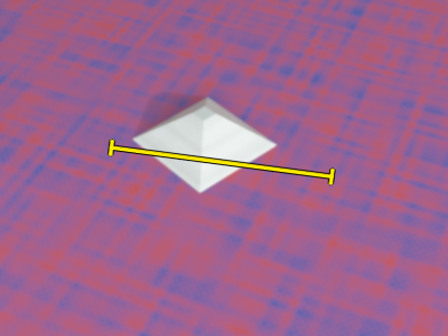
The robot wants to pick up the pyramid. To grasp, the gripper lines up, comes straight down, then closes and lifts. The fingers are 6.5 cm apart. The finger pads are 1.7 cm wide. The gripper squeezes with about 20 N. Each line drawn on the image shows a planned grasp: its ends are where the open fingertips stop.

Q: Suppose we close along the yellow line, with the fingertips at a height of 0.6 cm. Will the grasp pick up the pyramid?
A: No
